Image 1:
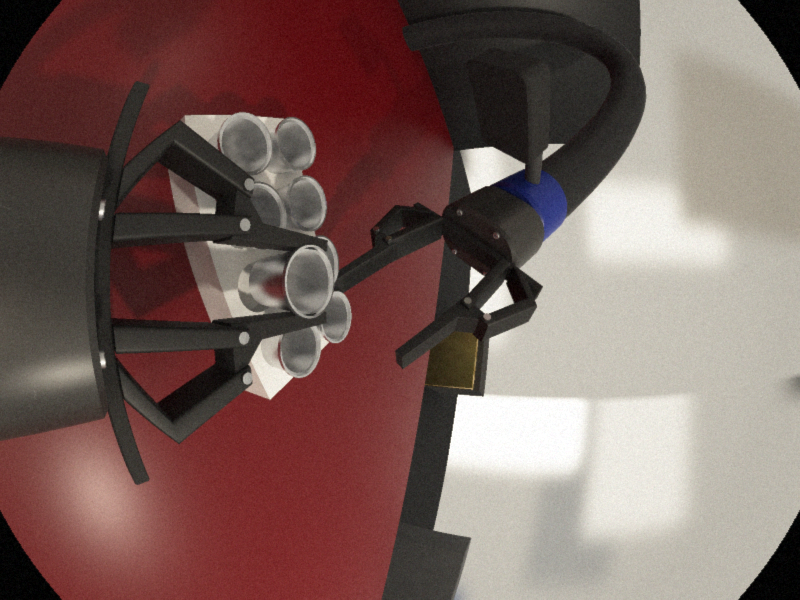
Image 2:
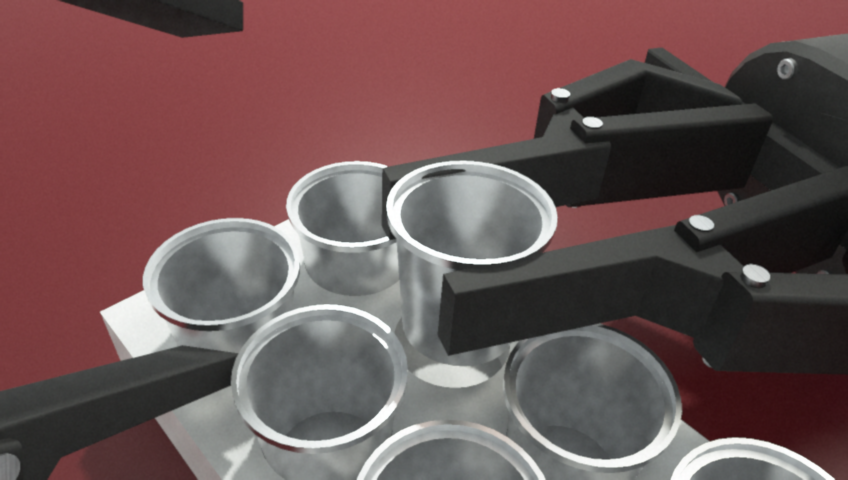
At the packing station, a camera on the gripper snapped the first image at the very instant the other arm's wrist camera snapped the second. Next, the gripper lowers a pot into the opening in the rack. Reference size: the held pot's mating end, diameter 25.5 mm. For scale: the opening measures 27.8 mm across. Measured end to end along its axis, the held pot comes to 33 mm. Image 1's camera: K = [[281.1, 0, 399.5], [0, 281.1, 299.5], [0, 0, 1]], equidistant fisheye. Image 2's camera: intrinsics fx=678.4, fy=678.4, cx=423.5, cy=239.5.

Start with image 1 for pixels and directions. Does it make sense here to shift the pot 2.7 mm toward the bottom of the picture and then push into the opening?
Not yet. Swing the pot's back end 2° toward the top of the picture, pivoting on its leading end. Then make that move, and slide it straight in.
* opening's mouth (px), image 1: [258, 286]
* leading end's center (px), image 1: [268, 281]
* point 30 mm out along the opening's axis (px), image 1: [295, 285]
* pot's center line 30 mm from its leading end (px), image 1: [308, 281]
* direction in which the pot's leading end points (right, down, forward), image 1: [-0.91, -0.04, 0.42]
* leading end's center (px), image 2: [458, 322]
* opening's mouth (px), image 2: [451, 339]
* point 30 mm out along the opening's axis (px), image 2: [461, 246]
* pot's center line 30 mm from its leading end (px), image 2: [470, 217]
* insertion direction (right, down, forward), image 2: [-0.04, 0.74, 0.67]
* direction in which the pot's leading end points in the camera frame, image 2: [-0.05, 0.77, 0.63]
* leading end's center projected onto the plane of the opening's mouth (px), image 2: [455, 347]
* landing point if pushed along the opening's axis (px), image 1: [258, 282]
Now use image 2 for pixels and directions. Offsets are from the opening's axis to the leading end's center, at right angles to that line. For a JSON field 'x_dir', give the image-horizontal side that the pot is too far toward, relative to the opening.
right
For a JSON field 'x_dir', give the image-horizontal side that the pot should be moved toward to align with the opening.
left
